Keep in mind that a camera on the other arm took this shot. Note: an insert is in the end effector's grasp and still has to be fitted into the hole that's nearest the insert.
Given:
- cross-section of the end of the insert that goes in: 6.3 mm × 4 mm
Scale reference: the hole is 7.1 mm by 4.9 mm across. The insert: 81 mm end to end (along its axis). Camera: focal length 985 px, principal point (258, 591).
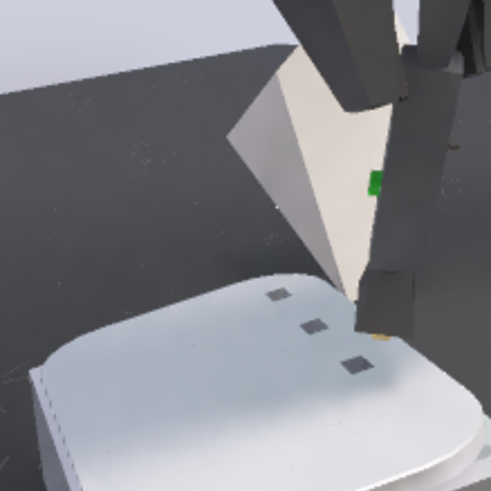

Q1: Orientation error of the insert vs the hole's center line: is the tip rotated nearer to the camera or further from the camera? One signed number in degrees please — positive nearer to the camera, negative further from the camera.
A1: -11
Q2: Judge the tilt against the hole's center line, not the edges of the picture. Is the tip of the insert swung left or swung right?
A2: It's swung left.
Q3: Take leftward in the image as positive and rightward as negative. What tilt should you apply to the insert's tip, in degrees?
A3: -16°
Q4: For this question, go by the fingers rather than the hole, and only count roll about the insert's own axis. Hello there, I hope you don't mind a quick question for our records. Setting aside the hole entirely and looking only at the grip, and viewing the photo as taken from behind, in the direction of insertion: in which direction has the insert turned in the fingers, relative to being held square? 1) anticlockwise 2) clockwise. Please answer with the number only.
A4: 2
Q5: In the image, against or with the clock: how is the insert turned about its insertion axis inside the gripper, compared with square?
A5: with the clock
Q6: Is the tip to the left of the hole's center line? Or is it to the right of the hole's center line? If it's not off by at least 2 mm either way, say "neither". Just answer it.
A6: right
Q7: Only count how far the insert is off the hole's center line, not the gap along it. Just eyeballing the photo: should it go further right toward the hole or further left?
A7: It should go further left.
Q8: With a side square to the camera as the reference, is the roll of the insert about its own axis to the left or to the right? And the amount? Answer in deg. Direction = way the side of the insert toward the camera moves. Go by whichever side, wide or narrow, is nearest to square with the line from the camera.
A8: Can't tell exactly from this view: somewhere between 20° left and 12° right. I'd look again from closer, or from another side.
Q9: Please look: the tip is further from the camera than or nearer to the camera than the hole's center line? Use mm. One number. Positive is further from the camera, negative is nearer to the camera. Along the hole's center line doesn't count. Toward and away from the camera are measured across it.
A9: -5.3
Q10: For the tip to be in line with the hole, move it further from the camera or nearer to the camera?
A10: further
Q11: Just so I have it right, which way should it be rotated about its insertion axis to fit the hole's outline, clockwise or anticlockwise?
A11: Anticlockwise
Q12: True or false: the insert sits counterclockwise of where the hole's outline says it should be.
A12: False.
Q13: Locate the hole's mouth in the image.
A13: (356, 364)
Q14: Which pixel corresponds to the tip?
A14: (380, 333)
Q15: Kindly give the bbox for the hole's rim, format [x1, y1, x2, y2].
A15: [339, 354, 374, 374]
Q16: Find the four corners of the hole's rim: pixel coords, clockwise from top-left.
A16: (339, 362), (361, 354), (374, 366), (352, 374)
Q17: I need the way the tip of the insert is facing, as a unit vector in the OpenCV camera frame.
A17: [-0.07, 0.66, 0.75]
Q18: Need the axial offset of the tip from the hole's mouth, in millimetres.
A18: 8.0 mm
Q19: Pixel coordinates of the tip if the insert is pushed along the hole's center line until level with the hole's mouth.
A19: (386, 371)
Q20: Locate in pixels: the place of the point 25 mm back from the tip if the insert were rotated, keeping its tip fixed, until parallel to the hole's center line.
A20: (361, 202)
